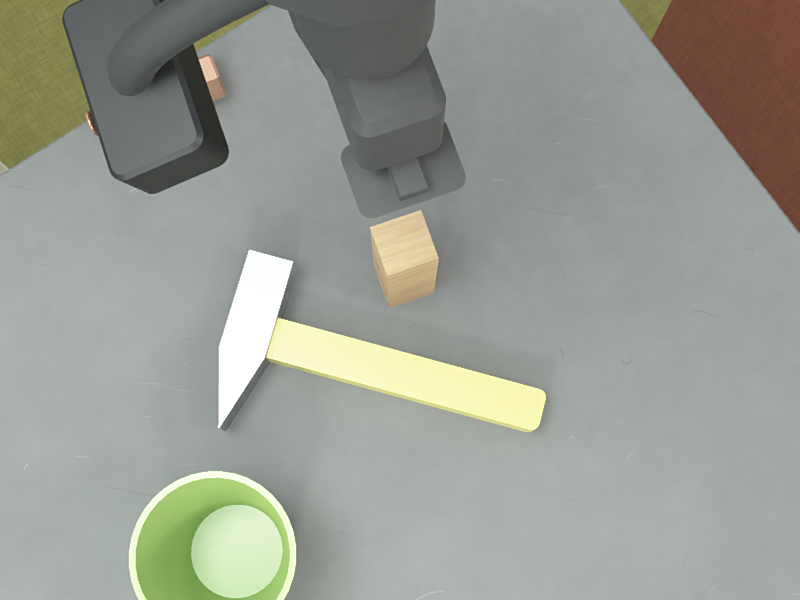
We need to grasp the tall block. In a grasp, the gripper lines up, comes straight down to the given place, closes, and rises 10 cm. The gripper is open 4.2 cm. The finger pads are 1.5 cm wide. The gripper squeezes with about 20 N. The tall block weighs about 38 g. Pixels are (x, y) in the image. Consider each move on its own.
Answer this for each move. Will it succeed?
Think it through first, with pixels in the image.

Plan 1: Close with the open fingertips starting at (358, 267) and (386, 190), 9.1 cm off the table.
Way in: clear.
Between the pads: nothing. They close 0.4 cm short of it.
Answer: No

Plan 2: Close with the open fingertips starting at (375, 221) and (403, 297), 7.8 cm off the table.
Way in: clear.
The fingers overlap it by 1.0 cm from their tips.
Width at the pads: 2.6 cm
Once gripped, the pads press on it head-on.
Weight: about 38 g
Center of mass: (404, 262), 1.0 cm horizontally from the middle of where it's gripped
The pads can hold that.
Answer: Yes

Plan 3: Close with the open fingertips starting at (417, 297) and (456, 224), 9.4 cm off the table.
Way in: clear.
Between the pads: nothing. They close 0.7 cm short of it.
Answer: No

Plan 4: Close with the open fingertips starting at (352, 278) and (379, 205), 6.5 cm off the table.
Way in: clear.
The fingers overlap it by 2.3 cm from their tips.
They meet a corner or a slope.
That's too steep for friction to hold.
Answer: No

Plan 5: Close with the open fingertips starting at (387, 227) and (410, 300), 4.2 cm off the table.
Way in: clear.
The fingers overlap it by 4.5 cm from their tips.
Width at the pads: 2.6 cm
Once gripped, the pads press on it head-on.
Weight: about 38 g
Center of mass: (404, 262), 0.3 cm horizontally from the middle of where it's gripped
The pads can hold that.
Answer: Yes
